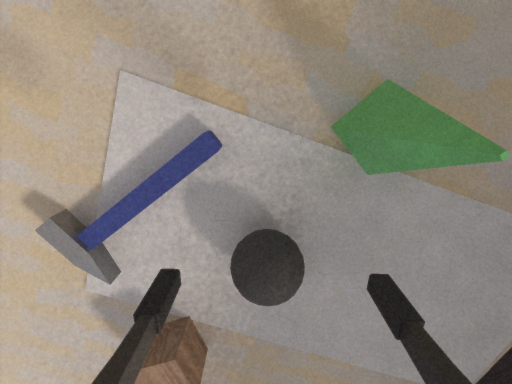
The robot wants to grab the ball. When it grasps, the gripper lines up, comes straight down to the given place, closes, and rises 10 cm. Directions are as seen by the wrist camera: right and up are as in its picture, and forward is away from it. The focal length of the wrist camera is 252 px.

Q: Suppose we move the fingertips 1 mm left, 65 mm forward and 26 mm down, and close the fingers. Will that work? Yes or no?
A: No

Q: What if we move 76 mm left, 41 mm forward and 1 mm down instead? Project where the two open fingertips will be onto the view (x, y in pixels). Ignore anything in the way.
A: [87, 258] and [229, 261]

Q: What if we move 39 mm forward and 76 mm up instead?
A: [198, 145] and [341, 148]
